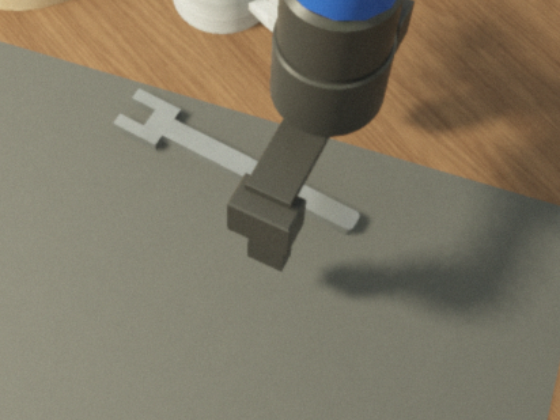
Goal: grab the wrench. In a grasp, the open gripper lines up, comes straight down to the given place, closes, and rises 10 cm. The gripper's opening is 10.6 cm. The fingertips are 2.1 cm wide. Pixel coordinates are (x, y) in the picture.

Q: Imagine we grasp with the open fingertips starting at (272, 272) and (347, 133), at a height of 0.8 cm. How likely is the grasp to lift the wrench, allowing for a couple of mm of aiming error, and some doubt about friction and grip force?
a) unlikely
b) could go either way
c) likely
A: b
